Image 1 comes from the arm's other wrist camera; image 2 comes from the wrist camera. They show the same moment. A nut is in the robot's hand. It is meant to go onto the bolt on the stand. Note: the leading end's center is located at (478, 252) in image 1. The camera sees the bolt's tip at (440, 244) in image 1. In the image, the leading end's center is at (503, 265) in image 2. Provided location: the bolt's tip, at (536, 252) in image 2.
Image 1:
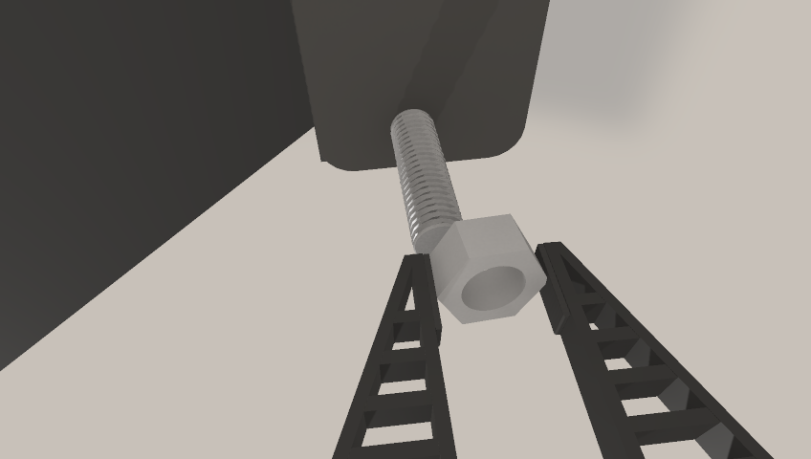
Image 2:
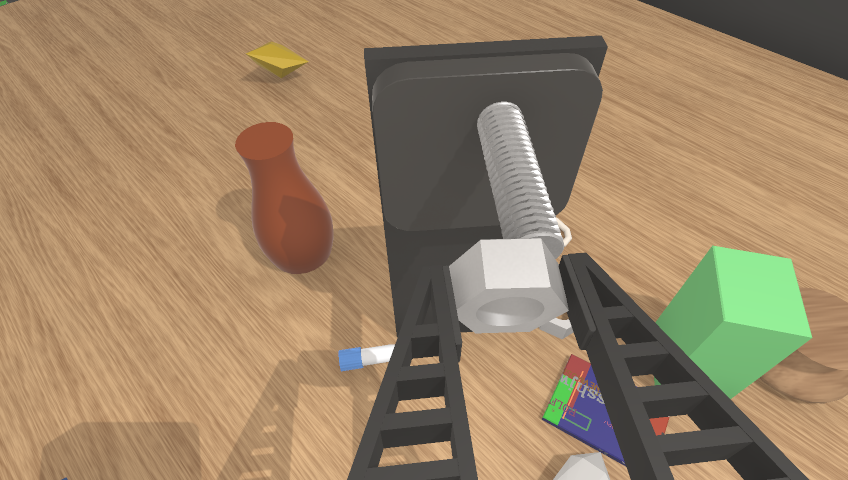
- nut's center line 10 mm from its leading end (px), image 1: (489, 278)
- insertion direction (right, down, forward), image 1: [-0.13, -0.72, 0.68]
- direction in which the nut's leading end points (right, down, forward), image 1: [-0.18, -0.66, 0.73]
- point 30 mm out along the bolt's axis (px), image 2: (564, 355)
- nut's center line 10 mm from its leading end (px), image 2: (508, 299)
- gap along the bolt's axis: 0.0037 m
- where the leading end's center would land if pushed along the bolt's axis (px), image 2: (500, 253)
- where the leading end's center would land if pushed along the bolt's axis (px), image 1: (475, 241)

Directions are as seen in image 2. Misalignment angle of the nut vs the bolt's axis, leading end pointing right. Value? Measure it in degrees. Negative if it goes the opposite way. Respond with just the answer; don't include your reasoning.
4

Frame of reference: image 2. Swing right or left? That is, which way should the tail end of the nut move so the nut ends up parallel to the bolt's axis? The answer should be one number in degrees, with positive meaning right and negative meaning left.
4

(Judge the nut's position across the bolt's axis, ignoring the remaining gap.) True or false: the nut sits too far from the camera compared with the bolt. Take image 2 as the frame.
False

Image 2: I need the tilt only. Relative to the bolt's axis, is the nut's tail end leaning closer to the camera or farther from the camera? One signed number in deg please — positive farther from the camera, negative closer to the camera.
4

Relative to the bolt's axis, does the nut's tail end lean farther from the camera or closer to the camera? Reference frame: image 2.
farther

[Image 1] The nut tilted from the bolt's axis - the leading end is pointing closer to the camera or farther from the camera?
farther

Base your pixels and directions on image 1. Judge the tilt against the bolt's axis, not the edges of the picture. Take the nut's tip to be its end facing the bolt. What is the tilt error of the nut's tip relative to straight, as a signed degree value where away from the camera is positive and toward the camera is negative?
+4°
